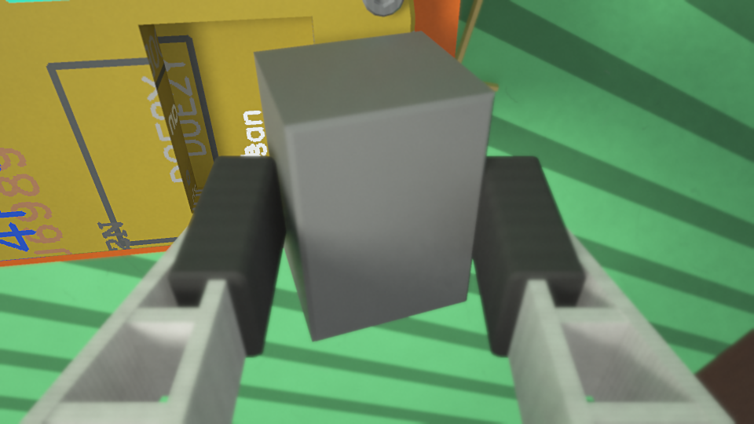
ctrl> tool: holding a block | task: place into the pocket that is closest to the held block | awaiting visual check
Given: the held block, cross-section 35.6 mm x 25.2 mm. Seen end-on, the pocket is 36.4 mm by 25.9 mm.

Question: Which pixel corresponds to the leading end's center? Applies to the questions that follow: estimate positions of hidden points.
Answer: [345, 145]

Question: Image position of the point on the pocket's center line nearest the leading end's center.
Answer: [243, 149]

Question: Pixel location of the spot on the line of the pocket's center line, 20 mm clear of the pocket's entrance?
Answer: [238, 194]

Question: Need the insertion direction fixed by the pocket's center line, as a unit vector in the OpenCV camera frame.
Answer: [-0.14, -0.62, 0.77]

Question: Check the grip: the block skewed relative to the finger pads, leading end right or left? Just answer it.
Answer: left

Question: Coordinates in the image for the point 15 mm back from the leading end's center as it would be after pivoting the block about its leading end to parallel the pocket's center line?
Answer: [354, 200]

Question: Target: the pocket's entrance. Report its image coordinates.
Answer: [245, 125]

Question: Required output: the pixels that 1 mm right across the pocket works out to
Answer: 5.9

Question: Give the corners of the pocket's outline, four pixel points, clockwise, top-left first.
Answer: [137, 24], [312, 16], [326, 202], [191, 213]

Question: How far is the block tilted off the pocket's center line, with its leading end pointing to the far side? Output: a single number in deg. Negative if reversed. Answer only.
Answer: 2.4

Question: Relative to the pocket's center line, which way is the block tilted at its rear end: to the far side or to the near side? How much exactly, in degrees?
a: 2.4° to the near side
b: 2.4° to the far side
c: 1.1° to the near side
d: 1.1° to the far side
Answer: a

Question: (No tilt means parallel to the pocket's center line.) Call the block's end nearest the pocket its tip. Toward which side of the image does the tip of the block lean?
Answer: Left

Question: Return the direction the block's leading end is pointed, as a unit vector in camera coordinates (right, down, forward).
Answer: [-0.32, -0.57, 0.75]

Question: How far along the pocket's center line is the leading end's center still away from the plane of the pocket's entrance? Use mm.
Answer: 7.8 mm

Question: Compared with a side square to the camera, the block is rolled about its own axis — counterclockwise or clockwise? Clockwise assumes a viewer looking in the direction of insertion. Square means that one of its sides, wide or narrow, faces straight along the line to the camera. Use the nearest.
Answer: clockwise

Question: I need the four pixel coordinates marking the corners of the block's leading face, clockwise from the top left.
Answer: [258, 54], [415, 34], [409, 213], [285, 239]

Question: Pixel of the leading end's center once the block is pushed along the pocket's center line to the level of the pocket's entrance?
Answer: [341, 122]

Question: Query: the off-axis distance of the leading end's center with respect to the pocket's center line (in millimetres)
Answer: 16.6 mm

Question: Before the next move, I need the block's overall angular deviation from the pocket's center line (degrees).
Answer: 10.8°
